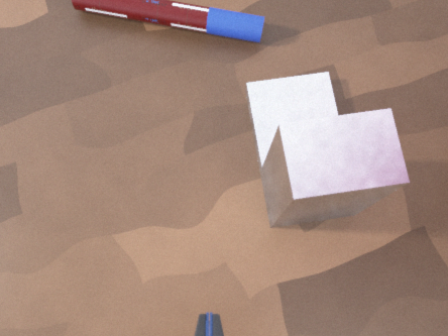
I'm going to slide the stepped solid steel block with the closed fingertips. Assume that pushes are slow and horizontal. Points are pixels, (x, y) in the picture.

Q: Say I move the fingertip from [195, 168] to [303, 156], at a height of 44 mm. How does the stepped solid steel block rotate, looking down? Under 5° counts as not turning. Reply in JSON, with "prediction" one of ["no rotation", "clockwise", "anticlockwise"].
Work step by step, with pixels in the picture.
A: In the picture, it goes mostly right.
The center of mass is at [316, 165]. Projected to the push's height, it's at [325, 154].
The push's line passes through the center of mass.
Pushing right, through the center of mass, slides it with almost no turn.
Answer: {"prediction": "no rotation"}
